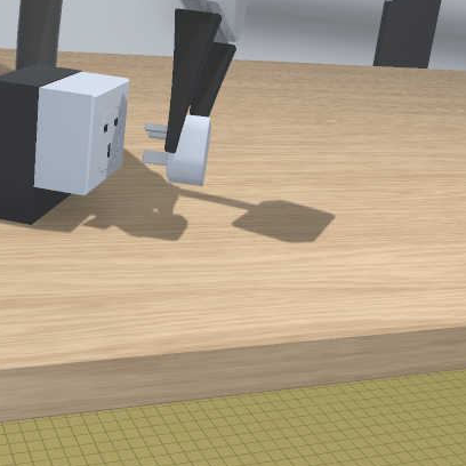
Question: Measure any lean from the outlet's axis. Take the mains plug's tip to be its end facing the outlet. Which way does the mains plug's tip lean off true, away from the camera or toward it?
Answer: Toward
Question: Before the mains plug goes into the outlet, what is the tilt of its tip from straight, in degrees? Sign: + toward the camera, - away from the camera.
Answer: +6°
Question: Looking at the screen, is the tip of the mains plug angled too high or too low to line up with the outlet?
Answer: Too low
